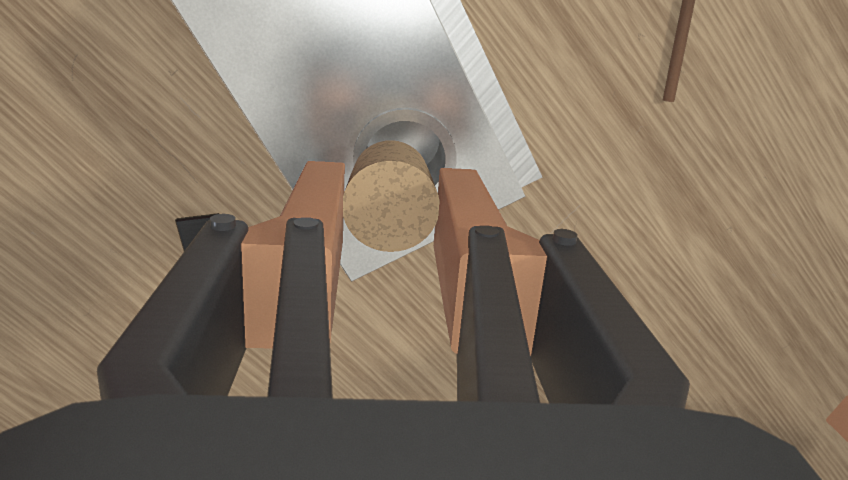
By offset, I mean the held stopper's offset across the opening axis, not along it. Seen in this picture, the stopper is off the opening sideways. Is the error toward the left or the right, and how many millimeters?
Toward the left, 4.3 mm

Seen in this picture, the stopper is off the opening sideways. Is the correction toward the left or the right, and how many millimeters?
Toward the right, 4.3 mm

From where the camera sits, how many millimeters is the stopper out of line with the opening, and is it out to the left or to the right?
4.3 mm, to the left

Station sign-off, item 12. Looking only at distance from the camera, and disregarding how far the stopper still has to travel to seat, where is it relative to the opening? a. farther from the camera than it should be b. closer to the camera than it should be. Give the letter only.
a

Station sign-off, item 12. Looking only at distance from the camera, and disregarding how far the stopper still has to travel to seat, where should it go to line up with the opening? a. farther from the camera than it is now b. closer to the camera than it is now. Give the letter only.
b
